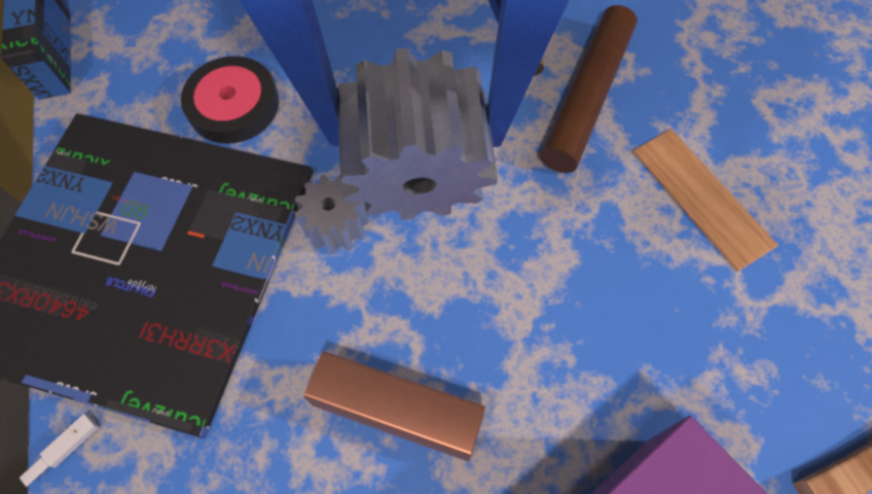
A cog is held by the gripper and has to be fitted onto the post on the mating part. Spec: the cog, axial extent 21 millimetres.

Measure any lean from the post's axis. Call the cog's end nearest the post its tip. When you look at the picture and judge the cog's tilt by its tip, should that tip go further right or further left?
The tip should go further right.
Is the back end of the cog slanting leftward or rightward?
It slants rightward.
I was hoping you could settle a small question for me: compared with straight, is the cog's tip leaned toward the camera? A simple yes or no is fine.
No
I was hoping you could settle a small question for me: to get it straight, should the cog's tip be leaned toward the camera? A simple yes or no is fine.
Yes
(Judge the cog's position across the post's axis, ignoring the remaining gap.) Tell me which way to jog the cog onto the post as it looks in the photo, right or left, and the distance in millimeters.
Right, 25.0 millimeters
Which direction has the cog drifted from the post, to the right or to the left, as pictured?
It has drifted to the left.
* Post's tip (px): (530, 69)
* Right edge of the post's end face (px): (543, 68)
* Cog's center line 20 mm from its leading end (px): (419, 182)
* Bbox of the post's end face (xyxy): [516, 61, 543, 77]
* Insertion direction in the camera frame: [-0.03, -0.95, 0.32]
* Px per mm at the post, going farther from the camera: 2.7
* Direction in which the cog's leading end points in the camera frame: [-0.09, -0.92, 0.38]
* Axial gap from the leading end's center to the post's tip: 5.6 mm
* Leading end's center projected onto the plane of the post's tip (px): (410, 73)
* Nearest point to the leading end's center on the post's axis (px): (532, 92)
